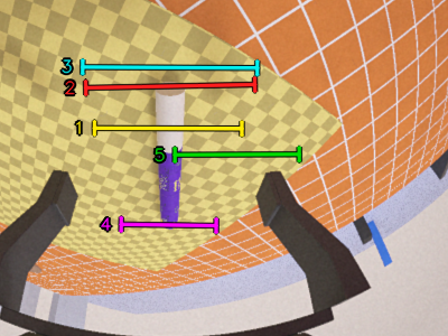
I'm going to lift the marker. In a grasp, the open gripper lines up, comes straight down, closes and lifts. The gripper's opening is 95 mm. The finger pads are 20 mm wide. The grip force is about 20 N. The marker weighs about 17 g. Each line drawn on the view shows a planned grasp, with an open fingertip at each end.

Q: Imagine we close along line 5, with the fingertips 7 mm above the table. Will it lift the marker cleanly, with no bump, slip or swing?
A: No.
